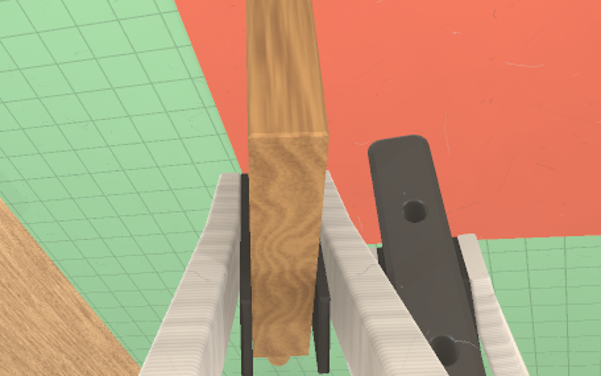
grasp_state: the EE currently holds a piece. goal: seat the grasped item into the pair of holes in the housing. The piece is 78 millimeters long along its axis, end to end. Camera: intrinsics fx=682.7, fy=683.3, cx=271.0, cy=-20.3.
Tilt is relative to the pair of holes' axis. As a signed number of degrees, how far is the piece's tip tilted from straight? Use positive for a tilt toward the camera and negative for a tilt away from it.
-3°

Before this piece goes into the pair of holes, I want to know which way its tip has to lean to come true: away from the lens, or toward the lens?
Toward the lens

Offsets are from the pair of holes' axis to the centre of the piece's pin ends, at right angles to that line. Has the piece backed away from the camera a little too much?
Yes

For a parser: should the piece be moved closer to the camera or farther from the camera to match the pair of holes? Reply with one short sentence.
It should be moved closer to the camera.

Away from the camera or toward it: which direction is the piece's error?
Away from the camera.

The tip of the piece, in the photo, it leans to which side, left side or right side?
left

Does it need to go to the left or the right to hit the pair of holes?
right
